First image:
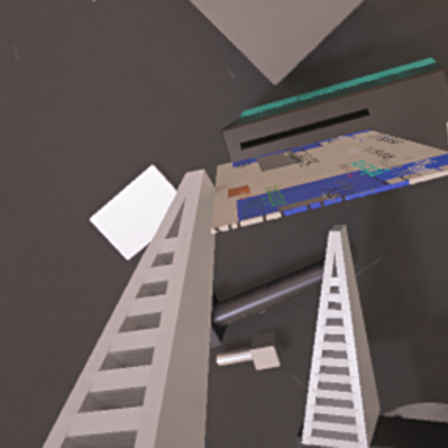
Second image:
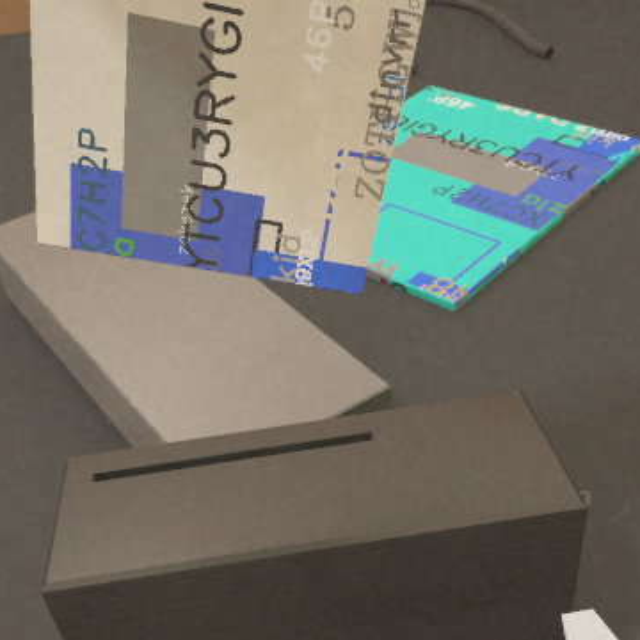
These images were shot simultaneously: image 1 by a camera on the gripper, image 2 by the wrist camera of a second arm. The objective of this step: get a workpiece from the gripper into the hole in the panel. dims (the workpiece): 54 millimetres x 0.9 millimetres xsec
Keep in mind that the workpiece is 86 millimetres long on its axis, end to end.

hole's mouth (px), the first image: (303, 129)
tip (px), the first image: (294, 148)
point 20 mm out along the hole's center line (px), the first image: (296, 138)
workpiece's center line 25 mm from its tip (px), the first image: (304, 157)
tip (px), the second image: (204, 269)
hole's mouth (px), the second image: (233, 455)
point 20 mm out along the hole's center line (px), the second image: (215, 368)
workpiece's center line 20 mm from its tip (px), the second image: (216, 143)
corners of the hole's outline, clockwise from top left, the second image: (94, 472), (370, 431), (373, 439), (93, 481)
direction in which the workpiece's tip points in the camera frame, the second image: [-0.19, 0.77, 0.61]
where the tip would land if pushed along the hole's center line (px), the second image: (242, 455)
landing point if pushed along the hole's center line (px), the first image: (307, 129)
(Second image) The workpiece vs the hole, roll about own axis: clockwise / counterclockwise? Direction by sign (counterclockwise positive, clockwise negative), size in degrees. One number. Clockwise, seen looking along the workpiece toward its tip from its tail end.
-4
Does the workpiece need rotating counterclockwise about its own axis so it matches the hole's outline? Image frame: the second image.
yes
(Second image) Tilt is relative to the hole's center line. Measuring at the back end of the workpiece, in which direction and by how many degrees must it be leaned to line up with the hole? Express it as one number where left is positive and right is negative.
+16°
